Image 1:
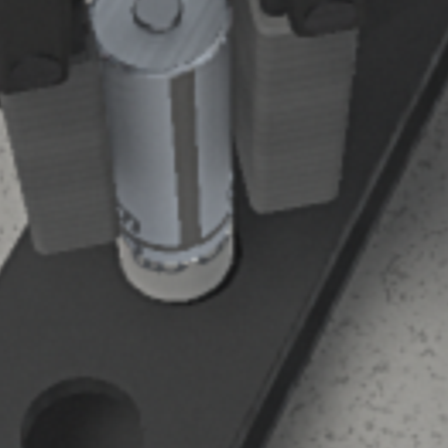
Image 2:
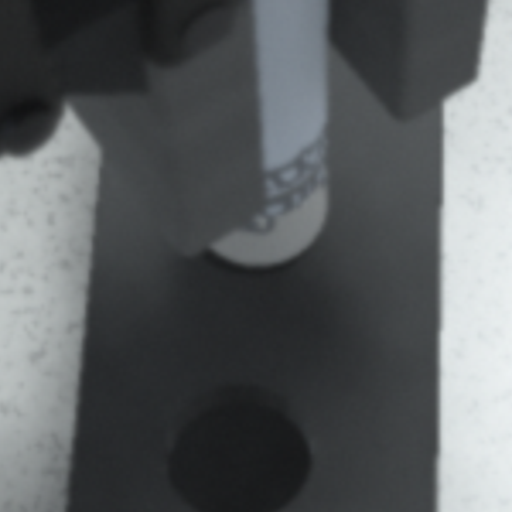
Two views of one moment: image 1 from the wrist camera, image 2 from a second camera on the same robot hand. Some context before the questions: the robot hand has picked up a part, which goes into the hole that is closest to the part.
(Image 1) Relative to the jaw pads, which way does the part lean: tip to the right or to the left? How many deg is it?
0°
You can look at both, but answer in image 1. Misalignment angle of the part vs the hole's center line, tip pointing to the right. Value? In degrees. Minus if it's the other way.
0
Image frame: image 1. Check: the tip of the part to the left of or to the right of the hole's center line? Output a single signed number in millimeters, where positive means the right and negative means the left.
-0.8
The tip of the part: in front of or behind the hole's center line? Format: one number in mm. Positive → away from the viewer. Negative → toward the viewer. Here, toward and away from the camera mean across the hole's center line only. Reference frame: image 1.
0.0
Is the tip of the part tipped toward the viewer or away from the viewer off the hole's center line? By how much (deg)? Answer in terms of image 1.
0°
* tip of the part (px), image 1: [176, 252]
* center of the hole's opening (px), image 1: [182, 252]
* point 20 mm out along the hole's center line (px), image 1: [178, 171]
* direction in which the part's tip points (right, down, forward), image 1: [0.08, 0.41, 0.91]
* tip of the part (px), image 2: [259, 207]
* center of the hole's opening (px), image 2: [253, 212]
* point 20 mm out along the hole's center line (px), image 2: [245, 115]
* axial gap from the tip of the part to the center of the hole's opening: 0.2 mm
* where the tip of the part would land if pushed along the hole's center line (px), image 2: [259, 208]
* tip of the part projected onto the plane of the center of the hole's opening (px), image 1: [176, 253]
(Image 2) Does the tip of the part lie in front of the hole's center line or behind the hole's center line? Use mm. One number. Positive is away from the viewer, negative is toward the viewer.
0.3
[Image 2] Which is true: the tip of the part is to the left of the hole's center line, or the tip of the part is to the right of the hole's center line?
right
